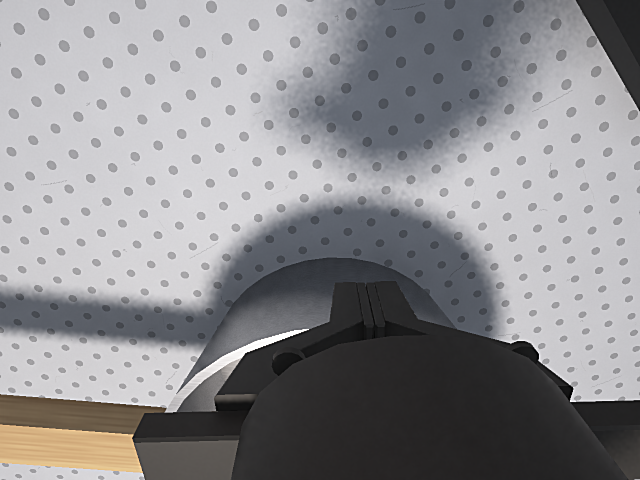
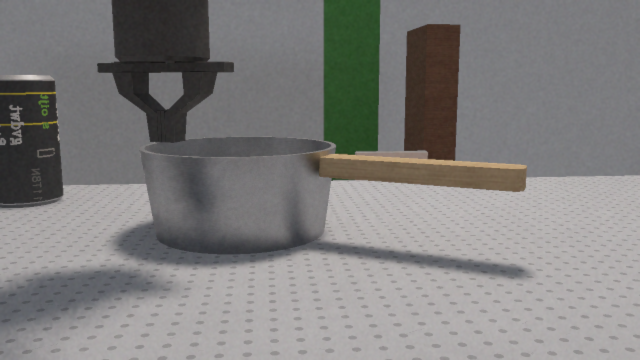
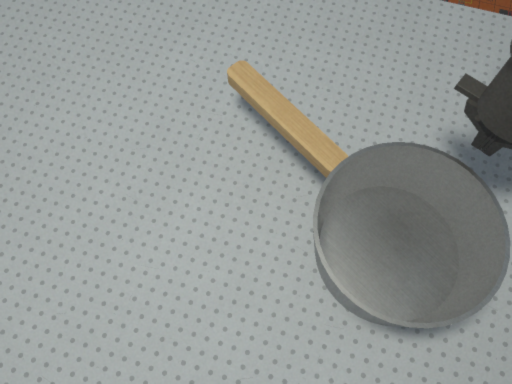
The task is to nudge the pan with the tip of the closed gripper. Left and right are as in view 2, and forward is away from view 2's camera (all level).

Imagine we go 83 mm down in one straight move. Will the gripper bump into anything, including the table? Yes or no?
Yes
